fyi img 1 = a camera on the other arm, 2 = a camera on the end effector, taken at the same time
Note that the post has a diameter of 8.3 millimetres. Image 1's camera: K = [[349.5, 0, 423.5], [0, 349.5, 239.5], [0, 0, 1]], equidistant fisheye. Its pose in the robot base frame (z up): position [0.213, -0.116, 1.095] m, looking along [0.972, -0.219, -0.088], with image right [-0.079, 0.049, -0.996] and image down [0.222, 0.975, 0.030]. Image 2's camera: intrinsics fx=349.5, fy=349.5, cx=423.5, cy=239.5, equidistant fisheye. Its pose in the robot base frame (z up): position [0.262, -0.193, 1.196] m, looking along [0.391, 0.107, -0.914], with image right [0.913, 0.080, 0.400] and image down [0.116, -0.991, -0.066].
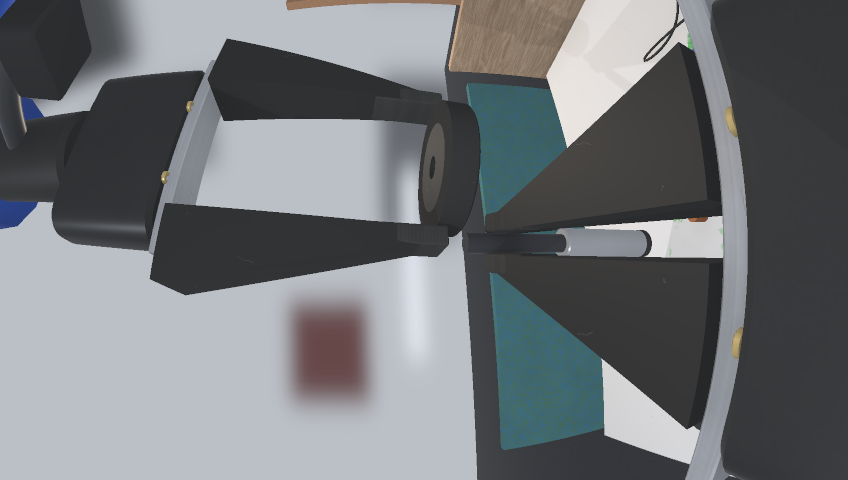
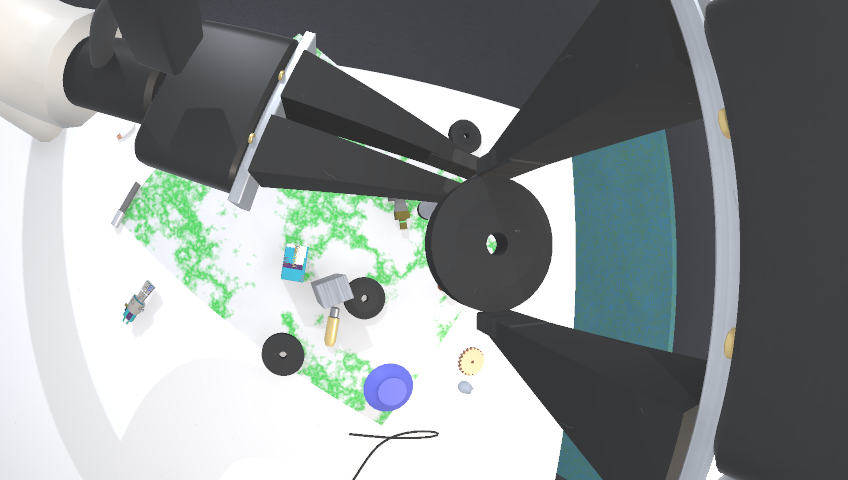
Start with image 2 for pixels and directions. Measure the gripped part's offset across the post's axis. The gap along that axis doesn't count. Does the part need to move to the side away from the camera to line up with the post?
Yes
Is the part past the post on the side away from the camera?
No
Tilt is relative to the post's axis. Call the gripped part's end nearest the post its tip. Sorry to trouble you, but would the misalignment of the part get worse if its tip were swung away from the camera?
Yes
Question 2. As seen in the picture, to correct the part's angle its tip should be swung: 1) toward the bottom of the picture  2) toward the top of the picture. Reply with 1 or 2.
1
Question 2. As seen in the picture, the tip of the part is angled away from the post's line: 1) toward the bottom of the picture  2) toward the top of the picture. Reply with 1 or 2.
2
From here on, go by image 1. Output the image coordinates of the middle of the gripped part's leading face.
(456, 170)
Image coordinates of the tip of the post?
(465, 242)
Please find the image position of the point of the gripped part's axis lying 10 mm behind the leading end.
(433, 167)
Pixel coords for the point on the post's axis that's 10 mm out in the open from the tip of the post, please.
(441, 242)
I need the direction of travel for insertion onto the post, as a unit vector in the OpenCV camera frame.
[0.98, 0.01, 0.21]
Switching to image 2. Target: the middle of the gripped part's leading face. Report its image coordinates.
(486, 244)
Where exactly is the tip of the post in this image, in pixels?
(489, 176)
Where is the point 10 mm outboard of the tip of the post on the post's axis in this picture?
(499, 171)
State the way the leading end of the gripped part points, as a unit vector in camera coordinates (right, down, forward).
[-0.26, 0.03, 0.97]
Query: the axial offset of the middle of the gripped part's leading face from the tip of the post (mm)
2 mm
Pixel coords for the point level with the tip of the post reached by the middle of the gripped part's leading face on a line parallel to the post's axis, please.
(484, 244)
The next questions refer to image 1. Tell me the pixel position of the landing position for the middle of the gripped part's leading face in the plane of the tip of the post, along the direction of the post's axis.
(460, 170)
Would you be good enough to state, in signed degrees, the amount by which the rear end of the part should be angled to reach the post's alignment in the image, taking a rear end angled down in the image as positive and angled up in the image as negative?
+3°
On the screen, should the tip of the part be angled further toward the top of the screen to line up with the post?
Yes
